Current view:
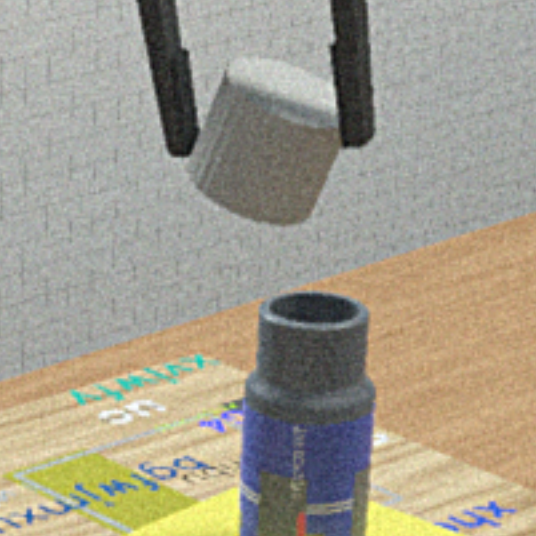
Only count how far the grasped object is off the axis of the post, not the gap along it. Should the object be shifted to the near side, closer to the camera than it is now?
Yes
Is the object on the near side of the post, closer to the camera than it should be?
No
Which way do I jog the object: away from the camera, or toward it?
toward
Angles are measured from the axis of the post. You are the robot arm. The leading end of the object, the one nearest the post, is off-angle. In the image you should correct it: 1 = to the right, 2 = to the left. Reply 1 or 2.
1
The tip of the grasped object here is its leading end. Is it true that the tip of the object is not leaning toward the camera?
Yes
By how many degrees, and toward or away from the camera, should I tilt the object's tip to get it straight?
8 degrees, toward the camera.
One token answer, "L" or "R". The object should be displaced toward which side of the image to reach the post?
R
